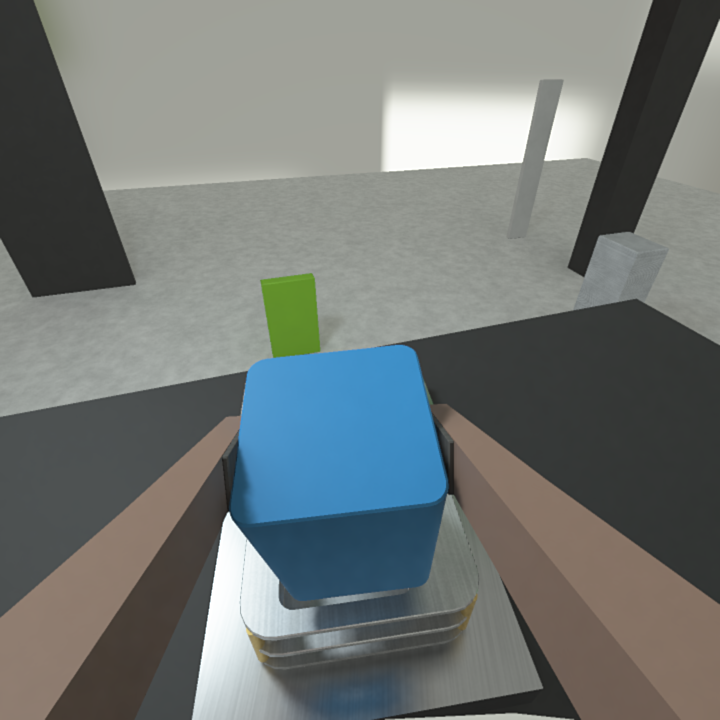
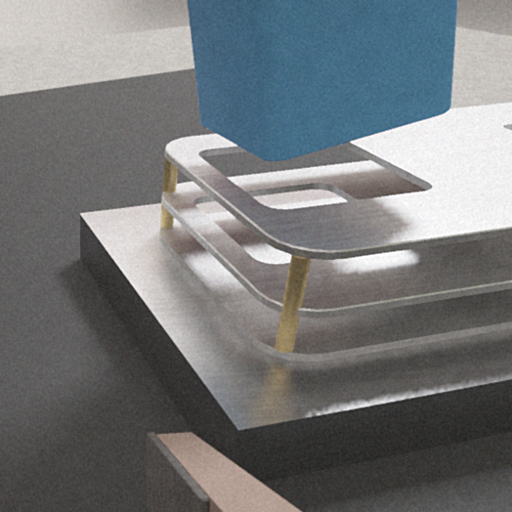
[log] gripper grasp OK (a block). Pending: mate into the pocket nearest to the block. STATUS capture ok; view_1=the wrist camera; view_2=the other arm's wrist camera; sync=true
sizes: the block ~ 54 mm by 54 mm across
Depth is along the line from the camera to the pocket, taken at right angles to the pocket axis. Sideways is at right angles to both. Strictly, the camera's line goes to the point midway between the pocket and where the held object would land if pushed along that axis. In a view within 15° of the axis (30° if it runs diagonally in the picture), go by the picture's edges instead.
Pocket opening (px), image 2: [307, 168]
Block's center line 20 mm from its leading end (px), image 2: [312, 47]
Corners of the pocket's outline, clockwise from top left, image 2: [192, 150], [336, 134], [442, 189], [271, 211]
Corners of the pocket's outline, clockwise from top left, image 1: [282, 491], [391, 478], [416, 591], [277, 612]
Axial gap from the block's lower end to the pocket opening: 1.79 cm
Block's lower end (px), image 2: [314, 117]
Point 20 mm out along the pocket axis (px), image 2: [319, 104]
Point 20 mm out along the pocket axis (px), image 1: [341, 510]

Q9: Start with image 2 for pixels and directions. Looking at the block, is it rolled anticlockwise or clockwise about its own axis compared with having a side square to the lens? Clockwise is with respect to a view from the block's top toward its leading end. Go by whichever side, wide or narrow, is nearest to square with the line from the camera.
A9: Anticlockwise
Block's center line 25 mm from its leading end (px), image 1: [350, 496]
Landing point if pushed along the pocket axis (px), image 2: [304, 175]

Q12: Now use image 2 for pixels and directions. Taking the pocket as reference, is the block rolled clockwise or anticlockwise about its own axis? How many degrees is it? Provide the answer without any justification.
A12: 3° clockwise

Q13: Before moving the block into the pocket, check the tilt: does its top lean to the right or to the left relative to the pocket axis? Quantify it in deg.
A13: 11° left
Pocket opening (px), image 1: [342, 536]
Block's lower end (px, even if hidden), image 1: [355, 521]

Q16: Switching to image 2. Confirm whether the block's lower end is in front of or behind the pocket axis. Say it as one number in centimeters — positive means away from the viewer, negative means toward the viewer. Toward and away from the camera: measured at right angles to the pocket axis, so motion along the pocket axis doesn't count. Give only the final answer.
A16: -0.71
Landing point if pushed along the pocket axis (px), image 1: [355, 544]
